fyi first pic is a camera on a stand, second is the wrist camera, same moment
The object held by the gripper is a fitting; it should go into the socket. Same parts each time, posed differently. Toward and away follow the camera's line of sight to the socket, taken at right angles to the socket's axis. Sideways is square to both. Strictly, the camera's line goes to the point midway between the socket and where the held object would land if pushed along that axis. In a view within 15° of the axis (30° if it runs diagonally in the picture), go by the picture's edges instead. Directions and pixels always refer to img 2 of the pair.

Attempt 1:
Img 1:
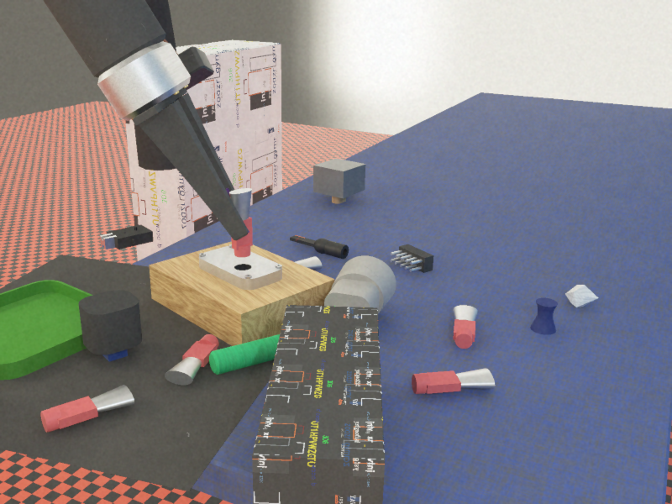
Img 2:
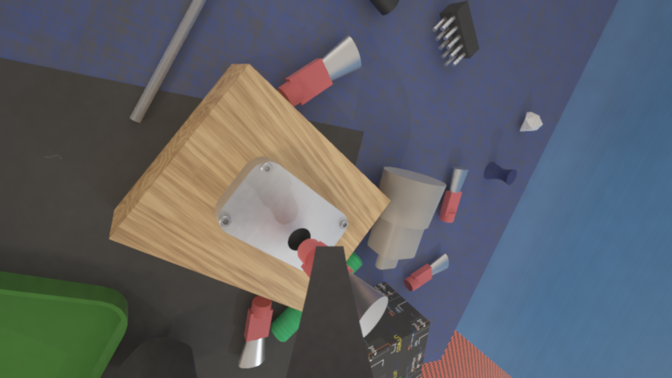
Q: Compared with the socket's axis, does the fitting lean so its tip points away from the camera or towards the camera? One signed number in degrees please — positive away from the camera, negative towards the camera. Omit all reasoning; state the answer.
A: 0
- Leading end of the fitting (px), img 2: (308, 249)

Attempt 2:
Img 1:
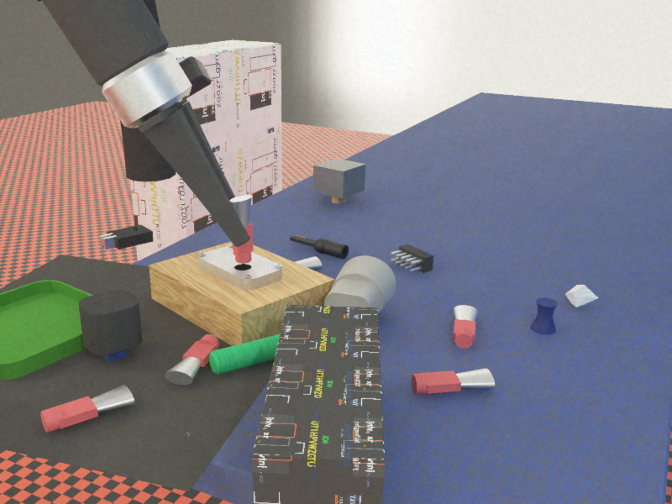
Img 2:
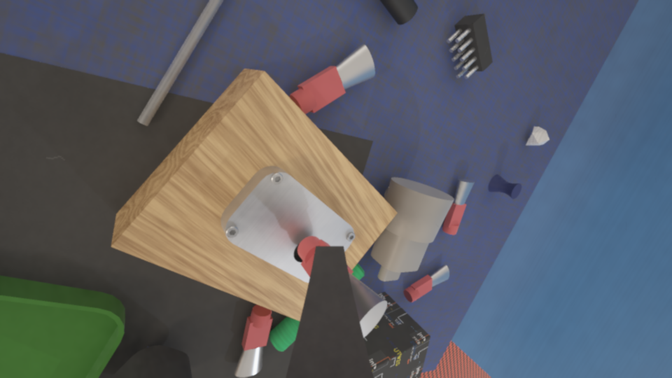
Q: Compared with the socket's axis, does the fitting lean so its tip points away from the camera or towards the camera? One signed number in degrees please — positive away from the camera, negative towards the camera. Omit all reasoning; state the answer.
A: -1
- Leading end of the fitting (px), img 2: (308, 246)
